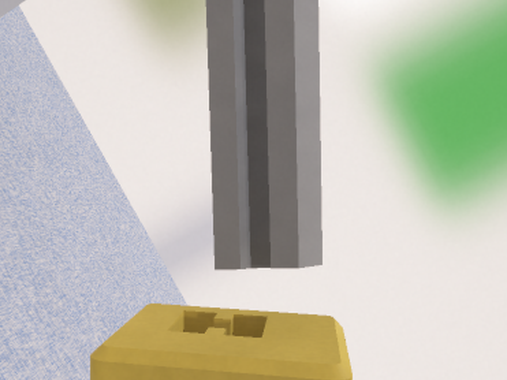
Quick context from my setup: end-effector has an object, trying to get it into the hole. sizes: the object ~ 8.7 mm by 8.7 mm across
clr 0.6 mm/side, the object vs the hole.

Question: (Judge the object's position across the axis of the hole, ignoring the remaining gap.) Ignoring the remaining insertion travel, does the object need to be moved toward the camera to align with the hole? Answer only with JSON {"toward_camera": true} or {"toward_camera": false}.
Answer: {"toward_camera": false}

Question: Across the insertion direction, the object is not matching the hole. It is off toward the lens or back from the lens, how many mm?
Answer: Toward the lens, 3.0 mm.

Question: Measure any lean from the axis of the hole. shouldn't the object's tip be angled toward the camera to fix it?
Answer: no

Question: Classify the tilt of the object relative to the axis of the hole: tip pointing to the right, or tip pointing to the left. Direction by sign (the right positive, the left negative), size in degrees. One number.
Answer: +4.6

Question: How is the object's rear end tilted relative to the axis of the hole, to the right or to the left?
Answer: left

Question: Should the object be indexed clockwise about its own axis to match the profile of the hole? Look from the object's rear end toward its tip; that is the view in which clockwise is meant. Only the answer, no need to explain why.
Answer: no

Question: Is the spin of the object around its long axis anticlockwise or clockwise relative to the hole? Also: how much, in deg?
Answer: 16.1 degrees clockwise
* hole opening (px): (219, 323)
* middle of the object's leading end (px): (270, 267)
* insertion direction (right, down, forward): [-0.04, 0.97, 0.24]
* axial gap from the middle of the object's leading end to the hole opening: 6.9 mm
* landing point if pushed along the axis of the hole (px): (266, 332)
